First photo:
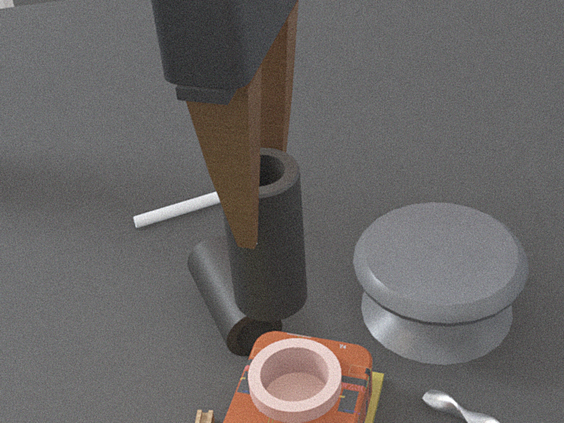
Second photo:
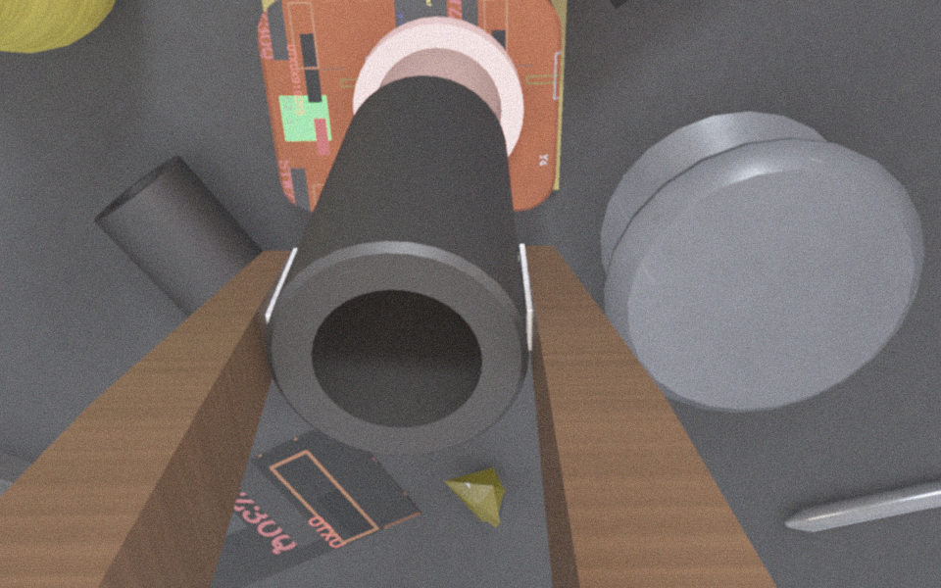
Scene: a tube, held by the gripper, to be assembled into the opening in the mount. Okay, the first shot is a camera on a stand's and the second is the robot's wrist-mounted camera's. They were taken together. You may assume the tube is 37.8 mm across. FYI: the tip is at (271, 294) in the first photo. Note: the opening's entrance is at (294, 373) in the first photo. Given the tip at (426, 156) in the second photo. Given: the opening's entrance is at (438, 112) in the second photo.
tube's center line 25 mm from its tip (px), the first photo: (267, 259)
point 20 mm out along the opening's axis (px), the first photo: (292, 349)
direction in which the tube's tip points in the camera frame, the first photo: [0.06, 0.77, 0.64]
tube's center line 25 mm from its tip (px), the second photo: (419, 201)
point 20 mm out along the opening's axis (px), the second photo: (435, 134)
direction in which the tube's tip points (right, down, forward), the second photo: [0.00, -0.52, 0.85]
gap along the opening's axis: 6.09 cm
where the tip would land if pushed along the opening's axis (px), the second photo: (436, 82)
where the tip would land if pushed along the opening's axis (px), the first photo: (278, 370)

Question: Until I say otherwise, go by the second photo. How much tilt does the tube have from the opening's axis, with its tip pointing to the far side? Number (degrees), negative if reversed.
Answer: 0.0

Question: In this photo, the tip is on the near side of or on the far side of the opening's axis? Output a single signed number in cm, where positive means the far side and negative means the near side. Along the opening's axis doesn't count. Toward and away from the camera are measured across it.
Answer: -0.89

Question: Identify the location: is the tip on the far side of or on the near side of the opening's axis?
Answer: near side

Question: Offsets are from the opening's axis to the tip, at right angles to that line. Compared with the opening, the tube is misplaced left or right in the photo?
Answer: Left
